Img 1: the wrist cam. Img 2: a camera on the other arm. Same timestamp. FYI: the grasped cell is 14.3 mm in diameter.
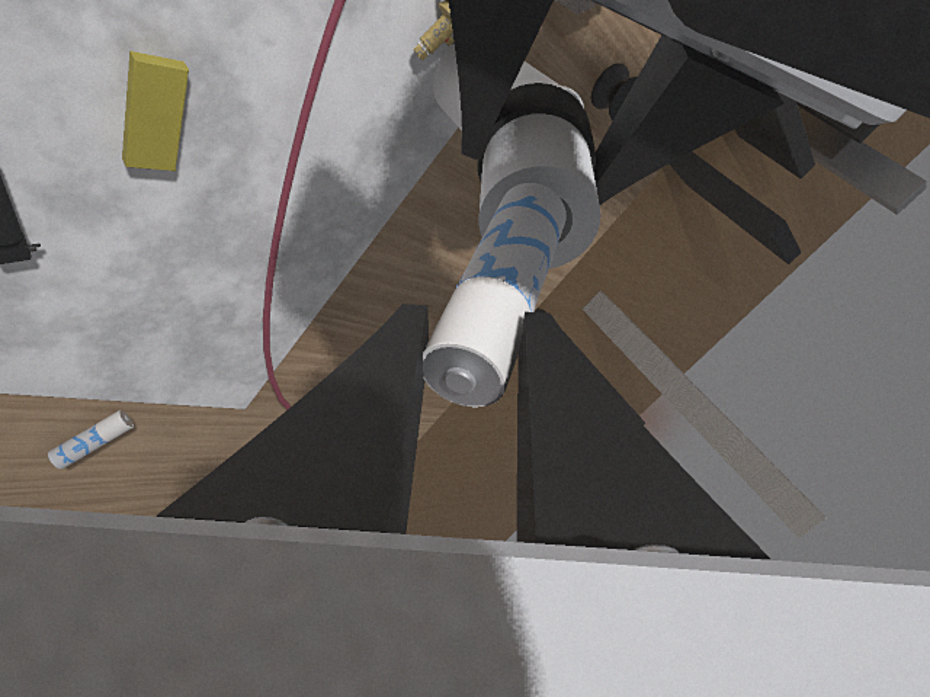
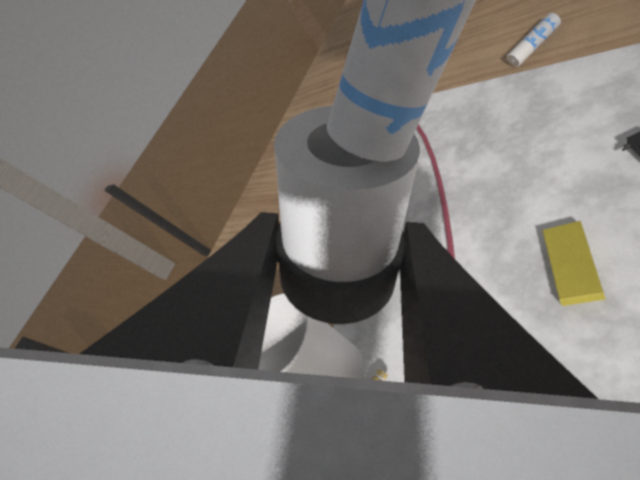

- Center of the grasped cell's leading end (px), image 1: (533, 212)
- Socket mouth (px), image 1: (539, 221)
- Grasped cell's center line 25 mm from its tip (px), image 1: (502, 282)
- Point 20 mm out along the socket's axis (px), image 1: (542, 278)
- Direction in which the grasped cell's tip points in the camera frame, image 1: [0.30, -0.67, 0.68]
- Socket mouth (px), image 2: (346, 142)
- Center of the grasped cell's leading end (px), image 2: (365, 138)
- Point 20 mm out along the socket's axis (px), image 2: (354, 28)
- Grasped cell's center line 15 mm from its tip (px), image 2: (398, 51)
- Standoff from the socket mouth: 3.3 mm
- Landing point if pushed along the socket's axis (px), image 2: (364, 154)
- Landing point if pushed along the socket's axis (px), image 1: (532, 204)
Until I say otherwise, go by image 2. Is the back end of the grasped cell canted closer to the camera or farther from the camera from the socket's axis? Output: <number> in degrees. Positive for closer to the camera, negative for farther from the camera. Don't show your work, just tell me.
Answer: -5
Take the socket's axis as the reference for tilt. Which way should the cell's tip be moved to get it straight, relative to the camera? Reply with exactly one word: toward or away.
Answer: away
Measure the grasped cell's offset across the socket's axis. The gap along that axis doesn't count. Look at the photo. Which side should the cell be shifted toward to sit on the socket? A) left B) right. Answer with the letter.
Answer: A
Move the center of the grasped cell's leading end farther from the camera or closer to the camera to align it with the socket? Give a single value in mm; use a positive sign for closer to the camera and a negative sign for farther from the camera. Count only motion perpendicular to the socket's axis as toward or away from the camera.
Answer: -3.3
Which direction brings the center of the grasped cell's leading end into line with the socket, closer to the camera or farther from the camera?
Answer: Farther
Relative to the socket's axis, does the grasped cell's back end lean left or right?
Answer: Right
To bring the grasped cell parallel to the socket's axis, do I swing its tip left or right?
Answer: Right
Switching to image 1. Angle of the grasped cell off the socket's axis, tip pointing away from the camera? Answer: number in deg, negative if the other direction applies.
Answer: +2
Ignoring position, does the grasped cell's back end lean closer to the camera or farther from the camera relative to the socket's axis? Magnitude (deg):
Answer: 2 degrees closer
